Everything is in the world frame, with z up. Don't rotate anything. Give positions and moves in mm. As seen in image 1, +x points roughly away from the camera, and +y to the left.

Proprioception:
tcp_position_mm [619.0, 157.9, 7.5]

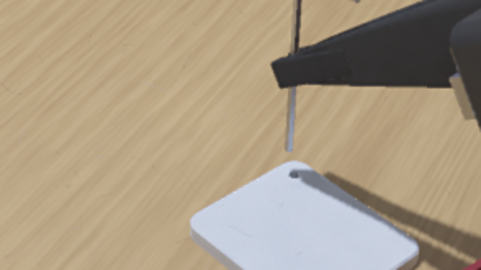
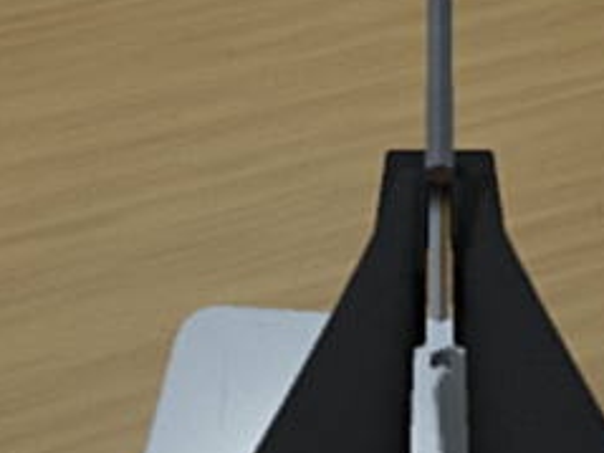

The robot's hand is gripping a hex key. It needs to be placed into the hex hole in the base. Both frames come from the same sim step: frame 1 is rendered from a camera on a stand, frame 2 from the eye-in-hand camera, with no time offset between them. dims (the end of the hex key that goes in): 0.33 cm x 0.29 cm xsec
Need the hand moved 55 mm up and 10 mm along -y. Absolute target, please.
[619.0, 147.9, 62.5]
